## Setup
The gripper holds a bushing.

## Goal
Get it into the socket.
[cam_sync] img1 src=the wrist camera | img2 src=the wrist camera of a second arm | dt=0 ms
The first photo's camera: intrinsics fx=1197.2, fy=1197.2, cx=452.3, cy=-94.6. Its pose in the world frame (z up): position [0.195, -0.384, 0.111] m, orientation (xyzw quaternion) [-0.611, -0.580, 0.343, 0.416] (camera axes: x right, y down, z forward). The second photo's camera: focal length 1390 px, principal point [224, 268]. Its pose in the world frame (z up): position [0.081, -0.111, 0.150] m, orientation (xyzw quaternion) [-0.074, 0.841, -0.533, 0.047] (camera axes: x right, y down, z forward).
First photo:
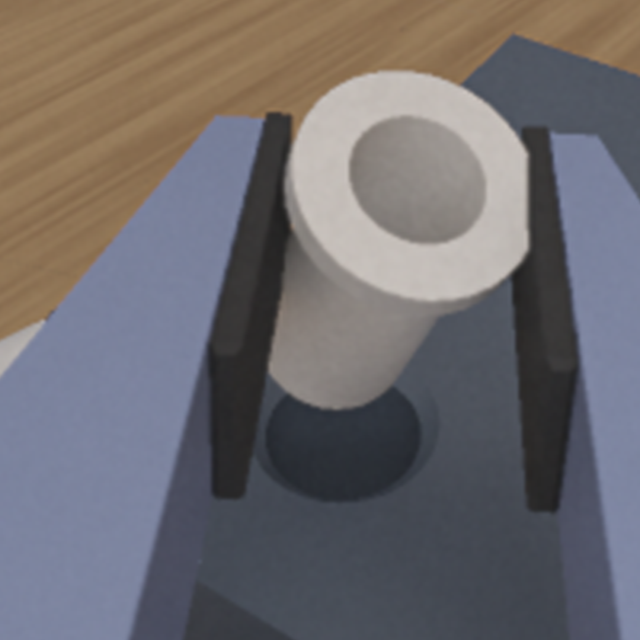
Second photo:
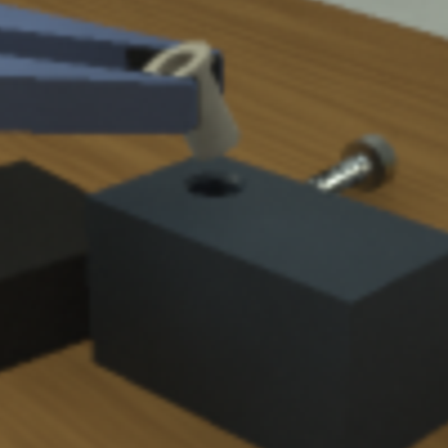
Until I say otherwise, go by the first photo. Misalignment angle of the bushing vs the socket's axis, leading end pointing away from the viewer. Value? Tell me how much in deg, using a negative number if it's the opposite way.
21

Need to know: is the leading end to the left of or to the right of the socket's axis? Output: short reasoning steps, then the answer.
Leading end at [333, 328], socket at [344, 419]
Gap along the axis ≈ 8.6 mm
Pushed straight in, it lands at [330, 418]
Its miss has a component of 13.6 px to the left
Scale that way ≈ 13.79 px/mm
Offset = 13.6 / 13.79 = 1.0 mm
Answer: left
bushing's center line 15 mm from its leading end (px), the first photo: [391, 225]
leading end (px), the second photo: [216, 144]
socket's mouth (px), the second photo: [215, 184]
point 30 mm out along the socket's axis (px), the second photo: [214, 47]
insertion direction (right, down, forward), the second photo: [0.00, 0.90, 0.43]
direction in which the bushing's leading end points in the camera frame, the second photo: [0.39, 0.76, 0.52]
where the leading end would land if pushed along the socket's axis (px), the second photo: [216, 182]

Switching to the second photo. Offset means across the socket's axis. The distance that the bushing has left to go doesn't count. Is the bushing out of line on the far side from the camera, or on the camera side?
On the far side from the camera, 0.9 mm.

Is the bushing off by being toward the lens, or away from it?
Away from the lens, 0.9 mm.
